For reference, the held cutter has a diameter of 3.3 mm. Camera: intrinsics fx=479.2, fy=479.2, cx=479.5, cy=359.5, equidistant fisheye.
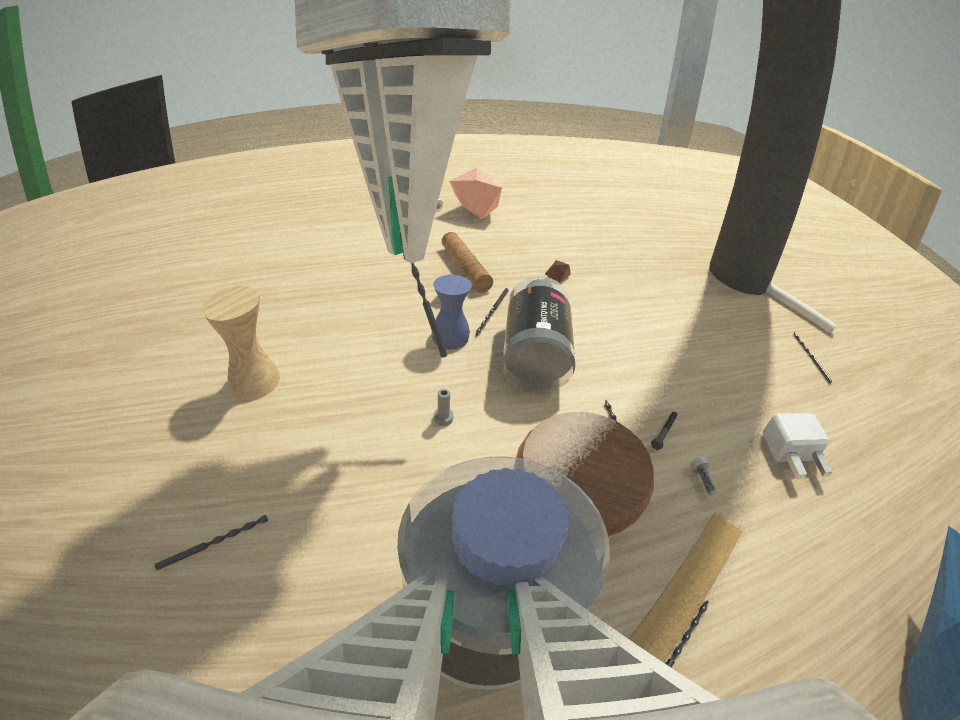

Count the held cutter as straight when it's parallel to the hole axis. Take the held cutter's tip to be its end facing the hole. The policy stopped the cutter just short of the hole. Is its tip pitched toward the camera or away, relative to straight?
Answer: Its tip is pitched toward the camera.
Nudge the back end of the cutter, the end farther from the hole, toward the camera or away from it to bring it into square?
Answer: Toward the camera
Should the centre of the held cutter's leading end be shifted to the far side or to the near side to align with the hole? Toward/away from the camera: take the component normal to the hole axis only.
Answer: far side
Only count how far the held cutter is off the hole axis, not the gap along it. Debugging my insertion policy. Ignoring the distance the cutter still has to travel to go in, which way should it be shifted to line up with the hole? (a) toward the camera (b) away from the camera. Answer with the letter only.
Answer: b
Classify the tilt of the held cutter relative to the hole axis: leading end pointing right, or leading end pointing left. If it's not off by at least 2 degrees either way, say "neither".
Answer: right
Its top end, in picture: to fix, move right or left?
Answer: right
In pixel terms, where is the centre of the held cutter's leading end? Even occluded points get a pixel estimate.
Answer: (444, 356)
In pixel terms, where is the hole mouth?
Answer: (444, 392)
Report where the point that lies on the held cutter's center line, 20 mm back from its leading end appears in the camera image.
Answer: (430, 316)
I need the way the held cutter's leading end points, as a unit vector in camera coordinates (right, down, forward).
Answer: [0.31, 0.92, 0.23]
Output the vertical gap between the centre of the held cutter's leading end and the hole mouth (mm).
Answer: 25.7 mm
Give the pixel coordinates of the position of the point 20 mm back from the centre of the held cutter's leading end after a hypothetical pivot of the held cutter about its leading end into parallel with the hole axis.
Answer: (445, 322)
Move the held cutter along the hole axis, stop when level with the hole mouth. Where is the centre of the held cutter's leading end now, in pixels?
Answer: (443, 395)
